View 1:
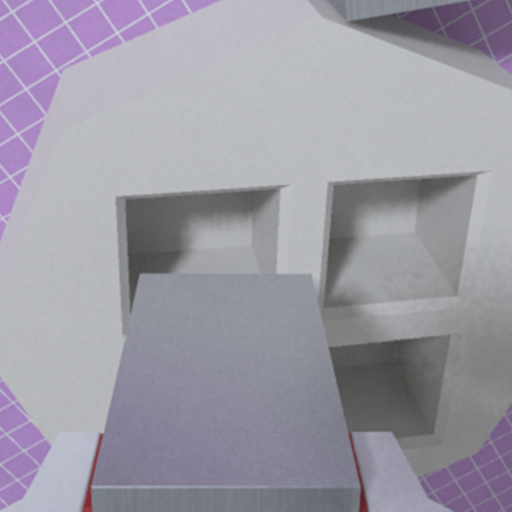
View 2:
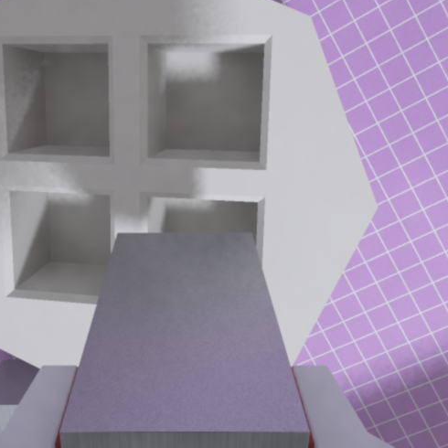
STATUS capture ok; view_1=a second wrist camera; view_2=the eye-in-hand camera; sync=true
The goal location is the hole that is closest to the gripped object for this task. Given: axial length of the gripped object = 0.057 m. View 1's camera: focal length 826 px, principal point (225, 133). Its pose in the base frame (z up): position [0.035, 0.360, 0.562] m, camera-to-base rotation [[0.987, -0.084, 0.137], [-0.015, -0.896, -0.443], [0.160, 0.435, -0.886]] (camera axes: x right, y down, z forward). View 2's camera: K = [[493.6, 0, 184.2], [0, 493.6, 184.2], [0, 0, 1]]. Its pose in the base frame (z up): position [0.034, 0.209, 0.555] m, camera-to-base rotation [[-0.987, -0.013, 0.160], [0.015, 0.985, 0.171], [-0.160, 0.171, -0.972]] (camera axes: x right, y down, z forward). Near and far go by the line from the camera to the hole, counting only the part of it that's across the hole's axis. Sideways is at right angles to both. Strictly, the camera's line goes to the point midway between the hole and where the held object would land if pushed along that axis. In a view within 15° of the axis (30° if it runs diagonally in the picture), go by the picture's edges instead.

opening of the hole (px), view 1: (204, 264)
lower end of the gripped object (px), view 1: (225, 350)
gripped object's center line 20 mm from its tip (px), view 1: (225, 414)
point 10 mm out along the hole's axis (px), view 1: (211, 292)
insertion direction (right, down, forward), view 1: [-0.16, -0.44, 0.89]
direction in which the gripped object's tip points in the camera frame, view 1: [0.00, -0.27, 0.96]
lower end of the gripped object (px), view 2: (184, 290)
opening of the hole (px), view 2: (199, 254)
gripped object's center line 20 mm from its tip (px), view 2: (184, 343)
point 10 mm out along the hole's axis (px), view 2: (195, 265)
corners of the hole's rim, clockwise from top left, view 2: (145, 198), (257, 203), (253, 311), (145, 302)
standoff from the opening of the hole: 27.9 mm
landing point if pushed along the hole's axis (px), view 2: (199, 254)
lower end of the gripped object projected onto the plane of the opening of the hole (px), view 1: (205, 264)
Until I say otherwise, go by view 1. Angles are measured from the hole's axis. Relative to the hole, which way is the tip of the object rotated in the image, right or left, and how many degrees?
Right, 7 degrees
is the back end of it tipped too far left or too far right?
left
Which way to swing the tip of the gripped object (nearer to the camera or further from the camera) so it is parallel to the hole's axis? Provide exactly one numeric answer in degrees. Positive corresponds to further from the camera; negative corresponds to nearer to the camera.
-12
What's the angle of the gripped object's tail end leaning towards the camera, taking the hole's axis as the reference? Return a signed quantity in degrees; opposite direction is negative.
12
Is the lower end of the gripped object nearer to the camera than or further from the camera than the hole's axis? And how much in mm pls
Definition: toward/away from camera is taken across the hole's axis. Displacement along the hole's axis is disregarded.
0.0 mm
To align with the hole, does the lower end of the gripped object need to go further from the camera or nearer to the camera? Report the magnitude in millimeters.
0.0 mm
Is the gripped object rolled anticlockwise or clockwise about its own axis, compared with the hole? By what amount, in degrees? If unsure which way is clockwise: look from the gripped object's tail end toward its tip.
0 deg
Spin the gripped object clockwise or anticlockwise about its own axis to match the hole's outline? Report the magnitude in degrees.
0 deg
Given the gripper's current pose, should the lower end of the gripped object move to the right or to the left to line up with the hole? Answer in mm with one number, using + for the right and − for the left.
-0.1
